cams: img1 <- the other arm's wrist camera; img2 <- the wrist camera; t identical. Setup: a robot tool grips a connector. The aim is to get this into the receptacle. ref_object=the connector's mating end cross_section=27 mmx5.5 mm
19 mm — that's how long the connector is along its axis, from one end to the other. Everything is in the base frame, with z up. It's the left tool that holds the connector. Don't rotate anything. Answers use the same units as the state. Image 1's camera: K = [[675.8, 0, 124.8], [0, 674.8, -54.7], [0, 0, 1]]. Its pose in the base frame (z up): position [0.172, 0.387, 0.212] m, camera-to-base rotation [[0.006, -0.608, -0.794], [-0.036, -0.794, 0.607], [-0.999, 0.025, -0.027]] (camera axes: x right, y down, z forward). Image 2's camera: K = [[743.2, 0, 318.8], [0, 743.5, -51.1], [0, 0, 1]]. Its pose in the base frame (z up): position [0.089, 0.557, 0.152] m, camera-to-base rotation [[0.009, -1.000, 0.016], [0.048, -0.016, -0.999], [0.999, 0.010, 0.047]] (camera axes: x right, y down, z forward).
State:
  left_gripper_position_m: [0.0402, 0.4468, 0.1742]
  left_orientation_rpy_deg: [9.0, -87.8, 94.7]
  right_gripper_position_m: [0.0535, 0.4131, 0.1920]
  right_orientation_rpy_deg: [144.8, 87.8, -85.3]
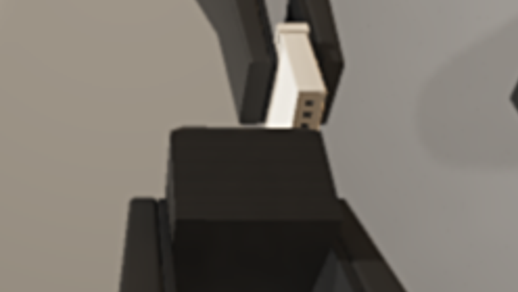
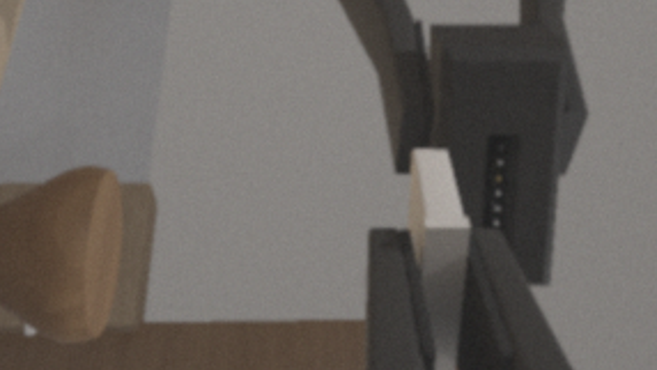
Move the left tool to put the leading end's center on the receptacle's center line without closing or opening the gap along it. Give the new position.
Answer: [0.0358, 0.4465, 0.1900]
